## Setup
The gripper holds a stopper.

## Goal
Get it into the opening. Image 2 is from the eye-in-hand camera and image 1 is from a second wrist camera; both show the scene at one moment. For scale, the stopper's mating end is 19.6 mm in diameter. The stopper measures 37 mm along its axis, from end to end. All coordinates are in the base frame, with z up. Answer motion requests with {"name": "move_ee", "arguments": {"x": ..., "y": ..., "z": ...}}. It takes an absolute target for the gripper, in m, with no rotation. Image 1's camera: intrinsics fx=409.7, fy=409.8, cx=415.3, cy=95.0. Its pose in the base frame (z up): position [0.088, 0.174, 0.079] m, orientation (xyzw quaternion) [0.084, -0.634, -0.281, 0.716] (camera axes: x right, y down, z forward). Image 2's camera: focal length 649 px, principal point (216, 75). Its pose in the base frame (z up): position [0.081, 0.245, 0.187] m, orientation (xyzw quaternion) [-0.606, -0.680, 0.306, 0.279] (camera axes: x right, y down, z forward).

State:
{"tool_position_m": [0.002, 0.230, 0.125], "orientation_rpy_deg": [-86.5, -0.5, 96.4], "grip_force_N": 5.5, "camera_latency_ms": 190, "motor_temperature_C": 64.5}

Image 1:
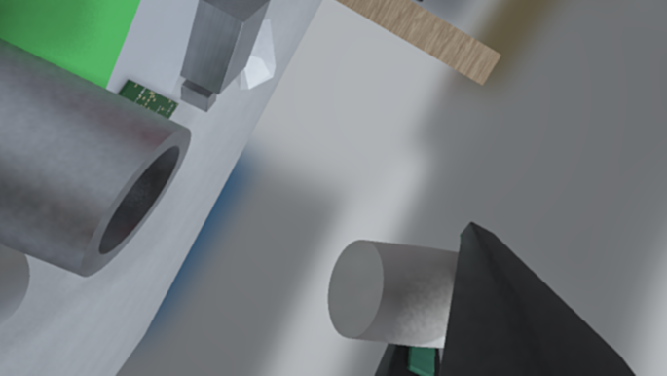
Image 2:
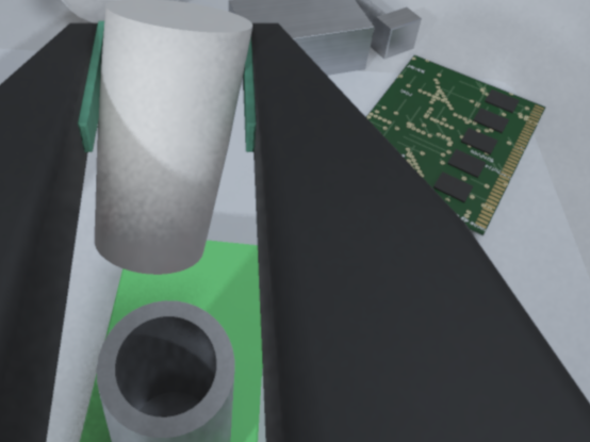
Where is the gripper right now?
[0.002, 0.230, 0.125]

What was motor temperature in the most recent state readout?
64.5 C

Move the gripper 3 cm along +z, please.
{"name": "move_ee", "arguments": {"x": 0.002, "y": 0.230, "z": 0.155}}
